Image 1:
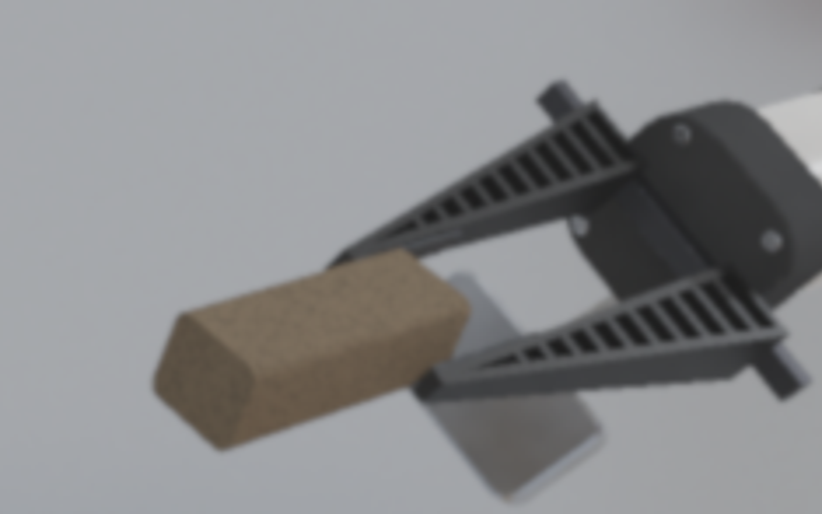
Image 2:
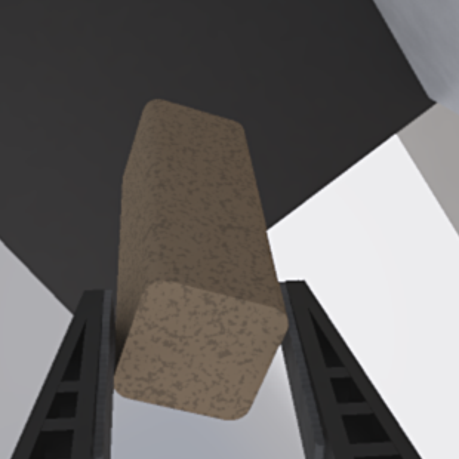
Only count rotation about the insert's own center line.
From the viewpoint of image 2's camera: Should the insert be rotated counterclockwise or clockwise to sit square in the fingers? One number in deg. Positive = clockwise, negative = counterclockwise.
-20
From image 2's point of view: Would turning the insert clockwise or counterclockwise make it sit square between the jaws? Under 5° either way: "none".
Counterclockwise
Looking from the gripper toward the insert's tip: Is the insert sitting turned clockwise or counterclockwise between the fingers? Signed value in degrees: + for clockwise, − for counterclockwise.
+20
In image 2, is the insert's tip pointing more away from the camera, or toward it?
Away
